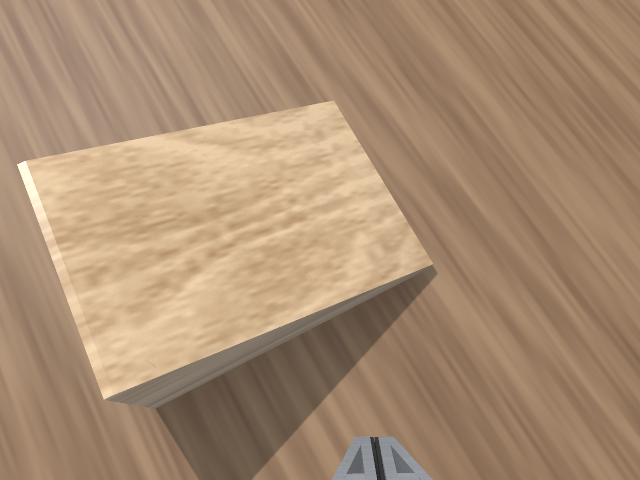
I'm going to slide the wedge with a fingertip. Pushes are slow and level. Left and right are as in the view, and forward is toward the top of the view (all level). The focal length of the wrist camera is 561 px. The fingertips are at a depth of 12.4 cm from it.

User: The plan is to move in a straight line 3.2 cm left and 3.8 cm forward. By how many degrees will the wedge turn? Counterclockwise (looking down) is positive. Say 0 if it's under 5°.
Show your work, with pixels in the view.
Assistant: The push goes from (373, 454) to (239, 289).
In the view, it goes mostly up.
The center of mass is at (206, 247). Projected to the push's height, it's at (203, 242).
The push's line passes through the center of mass.
Pushing up, through the center of mass, slides it with almost no turn.
Answer: 0
